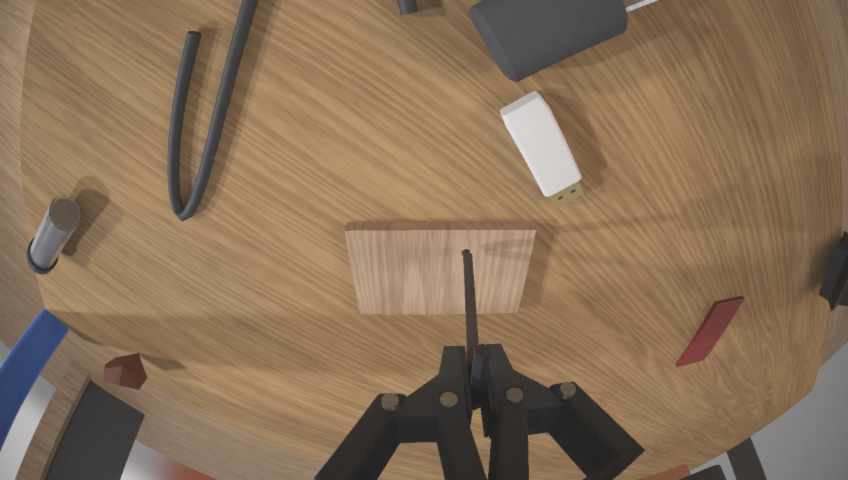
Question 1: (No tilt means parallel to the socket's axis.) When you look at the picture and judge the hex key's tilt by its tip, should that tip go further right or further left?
The tip should go further left.
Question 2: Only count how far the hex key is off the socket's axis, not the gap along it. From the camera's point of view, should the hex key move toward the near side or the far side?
Toward the far side.
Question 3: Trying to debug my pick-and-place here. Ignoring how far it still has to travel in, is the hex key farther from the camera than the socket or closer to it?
Closer
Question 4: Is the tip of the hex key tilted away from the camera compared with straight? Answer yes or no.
yes
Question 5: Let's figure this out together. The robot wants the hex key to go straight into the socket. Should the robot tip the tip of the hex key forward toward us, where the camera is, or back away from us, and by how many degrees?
Forward toward us, 2 degrees.
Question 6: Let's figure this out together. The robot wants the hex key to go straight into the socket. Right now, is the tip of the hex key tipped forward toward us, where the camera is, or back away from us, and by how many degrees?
Back away from us, 2 degrees.
